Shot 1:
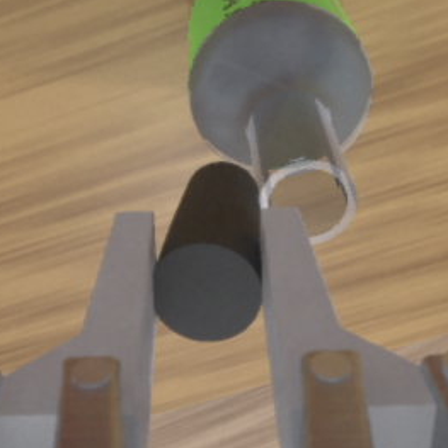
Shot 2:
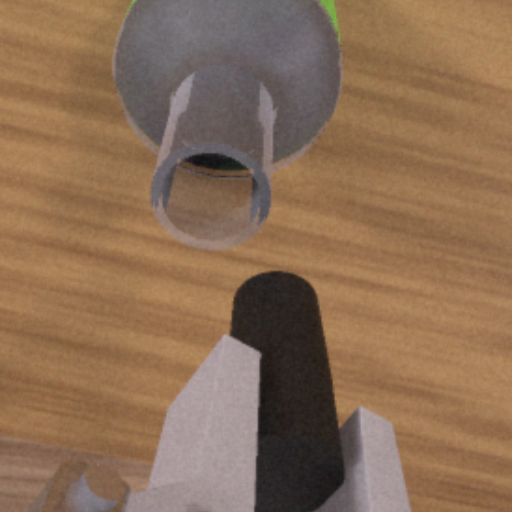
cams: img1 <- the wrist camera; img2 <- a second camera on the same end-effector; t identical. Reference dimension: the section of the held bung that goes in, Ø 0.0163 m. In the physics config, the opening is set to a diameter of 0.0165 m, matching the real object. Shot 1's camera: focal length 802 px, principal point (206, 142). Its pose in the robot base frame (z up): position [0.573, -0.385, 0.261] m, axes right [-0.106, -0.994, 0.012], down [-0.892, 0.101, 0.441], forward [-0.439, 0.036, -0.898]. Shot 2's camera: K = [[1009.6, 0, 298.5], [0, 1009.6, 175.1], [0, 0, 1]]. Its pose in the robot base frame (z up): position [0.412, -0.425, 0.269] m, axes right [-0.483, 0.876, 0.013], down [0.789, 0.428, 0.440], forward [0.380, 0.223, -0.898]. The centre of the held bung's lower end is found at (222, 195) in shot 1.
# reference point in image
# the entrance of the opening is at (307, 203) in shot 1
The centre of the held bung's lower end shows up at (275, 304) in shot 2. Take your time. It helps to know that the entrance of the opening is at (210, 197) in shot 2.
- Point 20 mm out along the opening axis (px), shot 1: (321, 259)
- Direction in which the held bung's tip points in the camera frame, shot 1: [0.09, -0.35, 0.93]
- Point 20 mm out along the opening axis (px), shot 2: (202, 259)
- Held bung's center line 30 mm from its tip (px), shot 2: (281, 443)
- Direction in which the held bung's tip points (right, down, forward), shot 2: [-0.05, -0.56, 0.83]
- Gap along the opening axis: 8.2 mm
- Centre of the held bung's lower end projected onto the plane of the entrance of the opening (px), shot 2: (275, 278)
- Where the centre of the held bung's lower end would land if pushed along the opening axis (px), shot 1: (221, 175)
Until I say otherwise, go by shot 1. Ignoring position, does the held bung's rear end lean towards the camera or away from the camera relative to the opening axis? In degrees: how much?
Towards, 6°
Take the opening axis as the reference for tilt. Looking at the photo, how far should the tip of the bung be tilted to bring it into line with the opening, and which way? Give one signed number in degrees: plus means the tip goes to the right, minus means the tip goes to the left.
-5°
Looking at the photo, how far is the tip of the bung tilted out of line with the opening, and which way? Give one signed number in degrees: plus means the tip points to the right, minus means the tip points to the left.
5°
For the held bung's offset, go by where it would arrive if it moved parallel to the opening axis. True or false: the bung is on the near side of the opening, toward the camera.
True
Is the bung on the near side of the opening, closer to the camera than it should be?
Yes
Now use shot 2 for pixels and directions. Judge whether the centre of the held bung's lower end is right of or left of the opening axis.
Right
